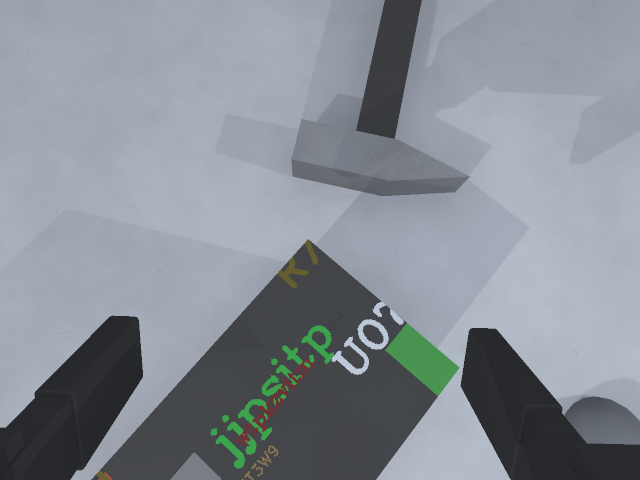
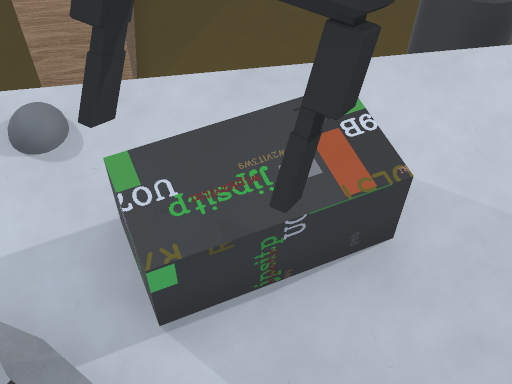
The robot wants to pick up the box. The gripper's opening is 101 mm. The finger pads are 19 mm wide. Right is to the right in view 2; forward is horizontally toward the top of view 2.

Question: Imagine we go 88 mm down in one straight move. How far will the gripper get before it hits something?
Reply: About 36 mm
